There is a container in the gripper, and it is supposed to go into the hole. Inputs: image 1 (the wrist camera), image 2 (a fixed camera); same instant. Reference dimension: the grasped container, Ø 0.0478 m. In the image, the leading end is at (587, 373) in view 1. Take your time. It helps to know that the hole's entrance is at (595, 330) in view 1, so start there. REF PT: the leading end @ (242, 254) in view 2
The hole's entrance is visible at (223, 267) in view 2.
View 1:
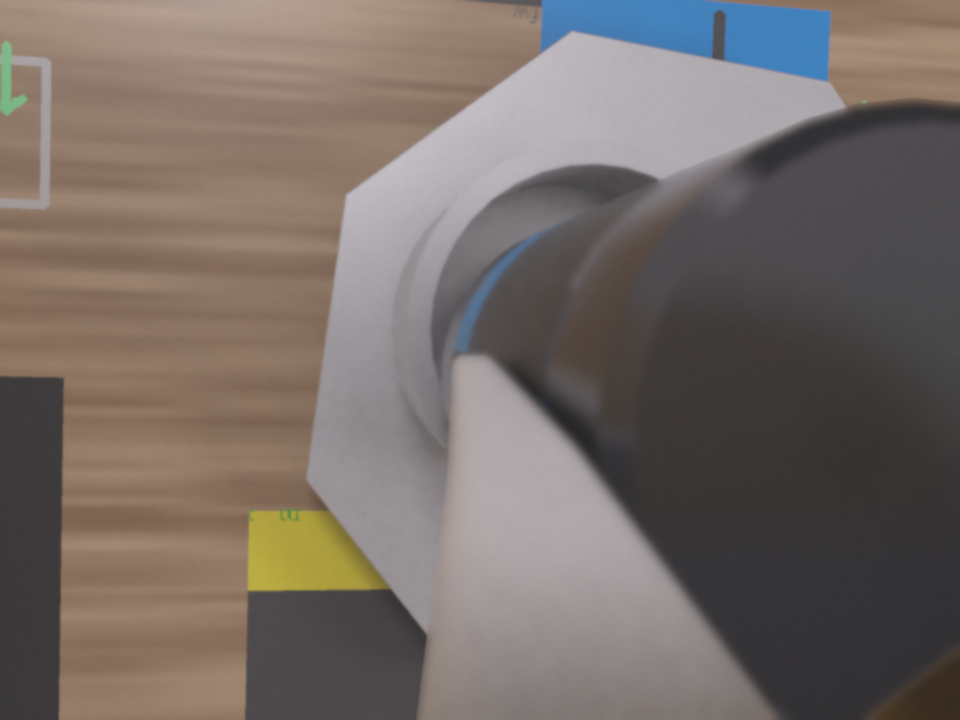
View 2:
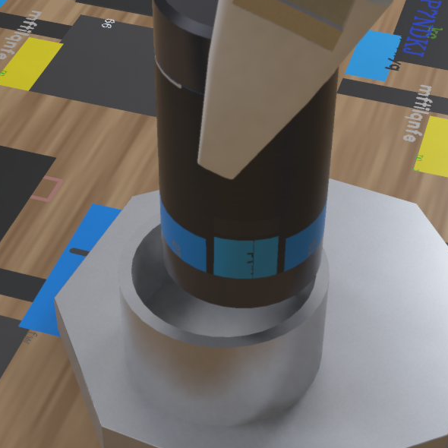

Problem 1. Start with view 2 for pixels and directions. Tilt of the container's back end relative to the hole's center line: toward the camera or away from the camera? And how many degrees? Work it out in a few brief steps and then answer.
If it were straight, the container would be seen about 46° from end-on
It's seen about 46° from end-on
Its back end leans 46 - 46 = 0°
Answer: 0°
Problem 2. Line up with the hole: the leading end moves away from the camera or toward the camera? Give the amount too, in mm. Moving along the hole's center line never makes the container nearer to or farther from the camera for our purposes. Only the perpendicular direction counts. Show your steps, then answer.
View 2: leading end at (242, 254), hole at (223, 267)
View 1: leading end at (587, 373), hole at (595, 330)
Let g be the gap along the axis, d the offset away from view 2's camera, and s the offset to the right in view 2
s ≈ 5.4 mm
In view 2 it looks 4.0 mm out along the axis: 0.71 g + 0.71 d - 0.01 s = 4.0
In view 1 it looks -1.1 mm out along the axis: 0.27 g + 0.92 d + 0.27 s = -1.1
Solving: g = 12.0 mm, d = -6.3 mm
Answer: Away, 6.3 mm
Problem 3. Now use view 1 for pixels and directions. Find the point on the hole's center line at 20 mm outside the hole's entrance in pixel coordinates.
(629, 331)
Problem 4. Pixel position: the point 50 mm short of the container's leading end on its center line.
(702, 394)
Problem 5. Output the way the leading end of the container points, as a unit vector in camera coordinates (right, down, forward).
[-0.16, -0.04, 0.99]
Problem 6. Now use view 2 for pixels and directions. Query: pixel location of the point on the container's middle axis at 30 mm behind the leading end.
(243, 178)
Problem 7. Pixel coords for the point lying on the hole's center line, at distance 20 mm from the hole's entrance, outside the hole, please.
(224, 220)
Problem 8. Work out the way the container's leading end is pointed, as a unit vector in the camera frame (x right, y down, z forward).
[-0.02, 0.74, 0.67]
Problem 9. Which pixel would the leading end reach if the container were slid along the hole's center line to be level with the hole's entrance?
(241, 282)
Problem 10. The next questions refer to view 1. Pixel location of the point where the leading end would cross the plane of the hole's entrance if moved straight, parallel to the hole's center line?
(569, 370)
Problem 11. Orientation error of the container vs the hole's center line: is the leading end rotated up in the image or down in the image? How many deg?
0°
